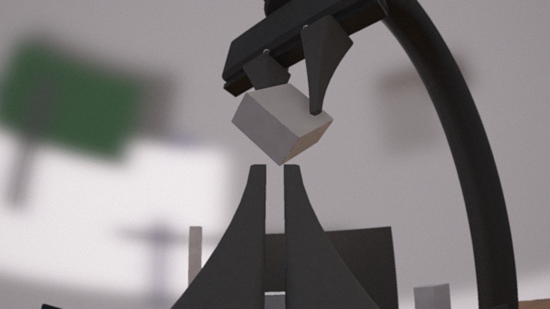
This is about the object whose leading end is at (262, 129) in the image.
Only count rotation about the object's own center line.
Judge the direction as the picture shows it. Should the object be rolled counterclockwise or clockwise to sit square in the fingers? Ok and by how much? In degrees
clockwise, 29.8°
